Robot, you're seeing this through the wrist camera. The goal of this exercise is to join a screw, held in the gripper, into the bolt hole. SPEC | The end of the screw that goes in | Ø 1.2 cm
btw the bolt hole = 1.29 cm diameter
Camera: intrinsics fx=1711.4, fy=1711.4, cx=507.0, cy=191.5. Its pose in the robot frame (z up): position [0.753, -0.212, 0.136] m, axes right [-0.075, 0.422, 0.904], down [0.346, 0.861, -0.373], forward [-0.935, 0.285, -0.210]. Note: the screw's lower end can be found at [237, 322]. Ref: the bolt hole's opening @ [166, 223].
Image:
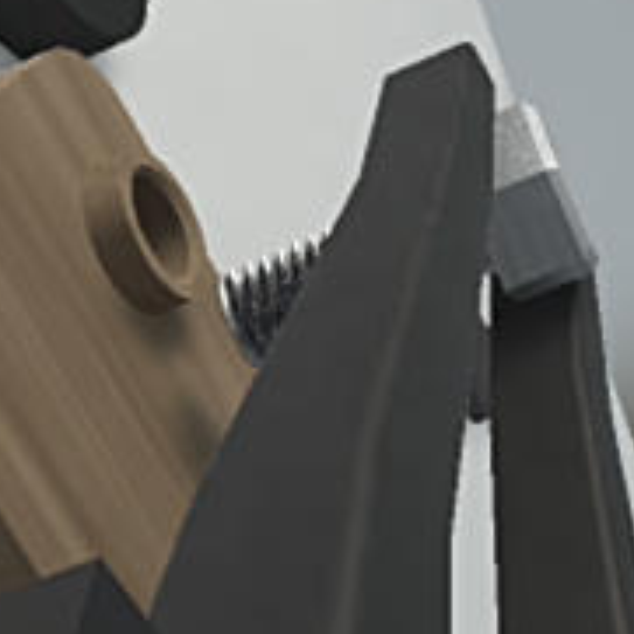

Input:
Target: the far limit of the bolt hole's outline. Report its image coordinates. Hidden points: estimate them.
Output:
[186, 217]

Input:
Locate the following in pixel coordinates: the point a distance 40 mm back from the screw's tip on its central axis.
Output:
[565, 185]

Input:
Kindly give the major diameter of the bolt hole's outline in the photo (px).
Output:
112 px

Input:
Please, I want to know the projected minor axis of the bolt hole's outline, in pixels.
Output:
44 px

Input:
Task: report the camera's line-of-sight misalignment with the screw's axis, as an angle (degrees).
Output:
76°

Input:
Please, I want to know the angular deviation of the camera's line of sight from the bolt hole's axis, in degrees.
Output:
67°

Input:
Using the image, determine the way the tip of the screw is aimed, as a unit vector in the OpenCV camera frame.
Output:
[-0.92, 0.39, 0.07]

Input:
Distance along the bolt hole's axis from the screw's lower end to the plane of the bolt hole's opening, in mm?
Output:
4.6 mm

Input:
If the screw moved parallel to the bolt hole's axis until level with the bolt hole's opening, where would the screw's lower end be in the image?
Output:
[202, 337]

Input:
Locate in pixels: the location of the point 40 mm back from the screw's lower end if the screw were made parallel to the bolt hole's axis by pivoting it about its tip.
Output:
[560, 190]

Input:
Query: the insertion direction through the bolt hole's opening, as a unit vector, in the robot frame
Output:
[0.00, 0.00, -1.00]

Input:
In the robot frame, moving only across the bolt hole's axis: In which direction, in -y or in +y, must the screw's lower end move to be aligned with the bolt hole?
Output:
-y

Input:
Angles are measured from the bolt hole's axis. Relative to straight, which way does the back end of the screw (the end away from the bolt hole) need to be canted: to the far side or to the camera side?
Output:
Camera side

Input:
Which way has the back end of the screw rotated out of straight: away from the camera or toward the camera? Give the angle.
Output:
Away from the camera, 8°

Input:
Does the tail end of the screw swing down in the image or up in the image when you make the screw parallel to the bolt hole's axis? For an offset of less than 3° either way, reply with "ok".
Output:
ok

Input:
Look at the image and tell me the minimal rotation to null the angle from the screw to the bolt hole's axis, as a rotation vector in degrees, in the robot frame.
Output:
[2, 8, 0]

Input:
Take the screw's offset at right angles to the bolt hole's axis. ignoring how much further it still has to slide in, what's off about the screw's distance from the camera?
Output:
it's too close
